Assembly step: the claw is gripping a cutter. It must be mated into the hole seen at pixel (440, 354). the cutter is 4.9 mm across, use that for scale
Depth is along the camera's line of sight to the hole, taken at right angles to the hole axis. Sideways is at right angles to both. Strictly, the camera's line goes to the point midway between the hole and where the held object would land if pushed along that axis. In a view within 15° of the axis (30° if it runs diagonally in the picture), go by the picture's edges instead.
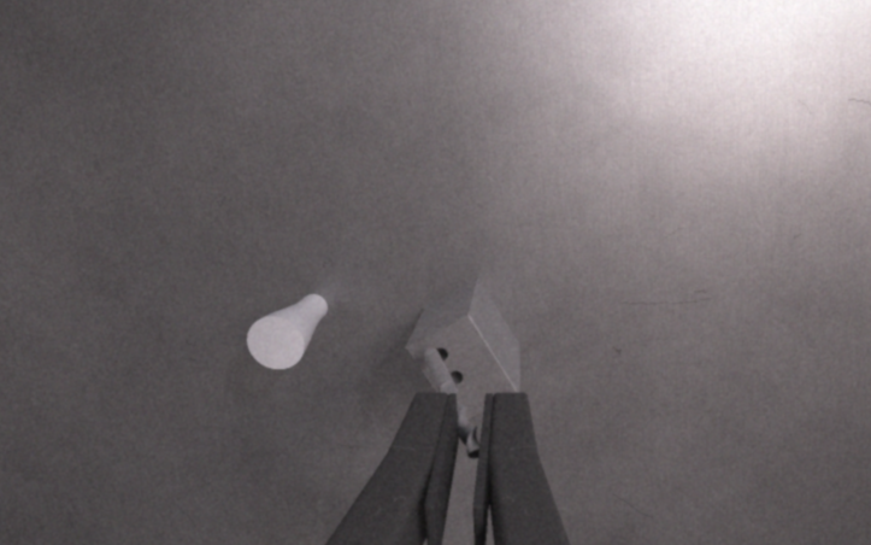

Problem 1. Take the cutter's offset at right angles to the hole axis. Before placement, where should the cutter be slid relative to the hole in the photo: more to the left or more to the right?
It should be slid more to the right.

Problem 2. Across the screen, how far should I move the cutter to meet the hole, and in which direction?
3.1 mm to the right

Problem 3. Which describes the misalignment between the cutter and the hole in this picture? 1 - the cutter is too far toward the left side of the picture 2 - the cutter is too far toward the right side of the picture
1

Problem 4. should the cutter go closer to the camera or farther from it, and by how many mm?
farther from the camera, 2.4 mm

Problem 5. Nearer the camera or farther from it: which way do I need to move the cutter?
Farther from it.

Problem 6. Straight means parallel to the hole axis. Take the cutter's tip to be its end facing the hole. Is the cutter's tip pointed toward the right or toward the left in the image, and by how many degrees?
Toward the left, 14°

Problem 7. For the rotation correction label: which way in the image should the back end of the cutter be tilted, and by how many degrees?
Left, 14°

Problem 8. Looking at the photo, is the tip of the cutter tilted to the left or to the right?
To the left.

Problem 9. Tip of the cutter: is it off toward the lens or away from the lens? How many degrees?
Away from the lens, 12°

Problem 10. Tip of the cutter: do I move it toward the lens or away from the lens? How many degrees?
Toward the lens, 12°
